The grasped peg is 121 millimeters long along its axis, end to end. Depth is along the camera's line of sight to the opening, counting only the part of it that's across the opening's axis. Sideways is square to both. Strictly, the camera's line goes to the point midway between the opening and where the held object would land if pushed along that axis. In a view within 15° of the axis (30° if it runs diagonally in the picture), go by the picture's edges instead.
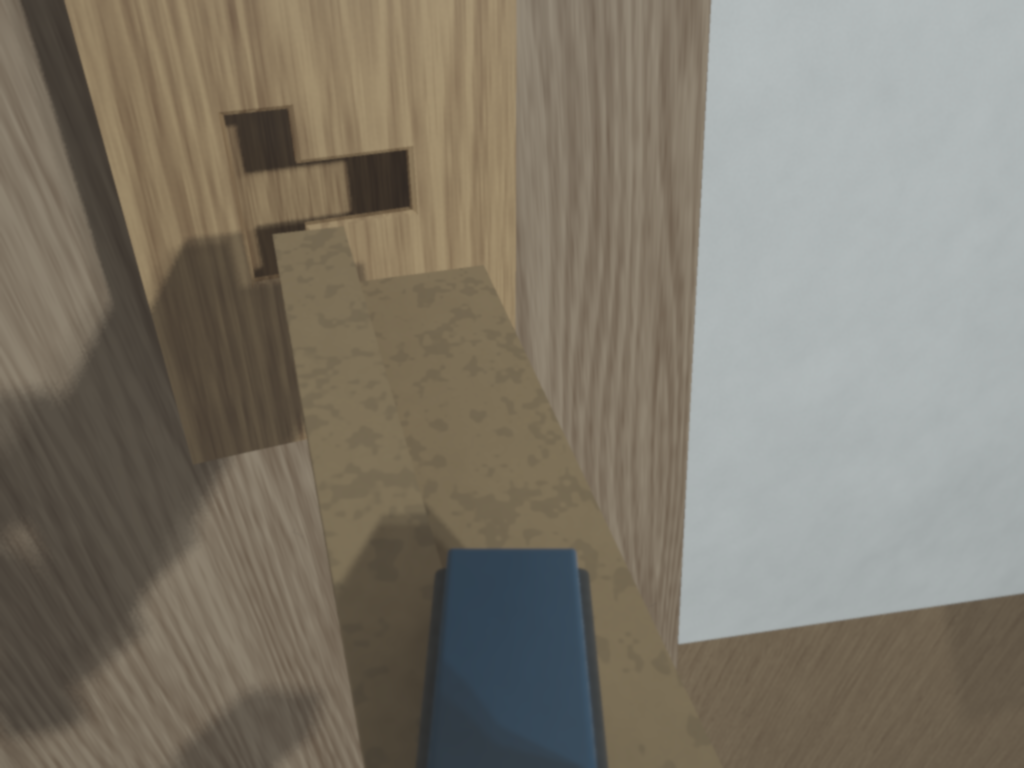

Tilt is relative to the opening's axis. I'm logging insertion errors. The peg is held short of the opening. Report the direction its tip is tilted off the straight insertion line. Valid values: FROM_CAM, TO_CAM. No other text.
TO_CAM

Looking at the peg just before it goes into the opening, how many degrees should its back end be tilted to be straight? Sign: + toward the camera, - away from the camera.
+7°

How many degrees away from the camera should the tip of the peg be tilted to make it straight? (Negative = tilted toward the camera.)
7°

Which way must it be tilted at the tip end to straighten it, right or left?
left

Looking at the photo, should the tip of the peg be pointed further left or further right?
It should be pointed further left.

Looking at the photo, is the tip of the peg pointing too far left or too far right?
It's pointing too far right.

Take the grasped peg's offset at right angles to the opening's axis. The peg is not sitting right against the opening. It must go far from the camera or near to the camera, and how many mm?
Near to the camera, by 6.2 mm.

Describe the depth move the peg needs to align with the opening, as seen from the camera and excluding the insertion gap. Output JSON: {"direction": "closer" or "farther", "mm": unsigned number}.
{"direction": "closer", "mm": 6.2}

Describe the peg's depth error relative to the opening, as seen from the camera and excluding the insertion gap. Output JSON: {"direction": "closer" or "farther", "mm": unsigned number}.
{"direction": "farther", "mm": 6.2}
